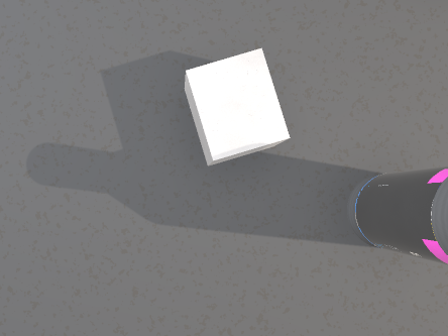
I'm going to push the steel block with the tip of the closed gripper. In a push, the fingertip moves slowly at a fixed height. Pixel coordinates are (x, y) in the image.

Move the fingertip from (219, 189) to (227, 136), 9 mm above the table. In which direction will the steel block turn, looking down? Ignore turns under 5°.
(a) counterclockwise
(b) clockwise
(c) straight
c
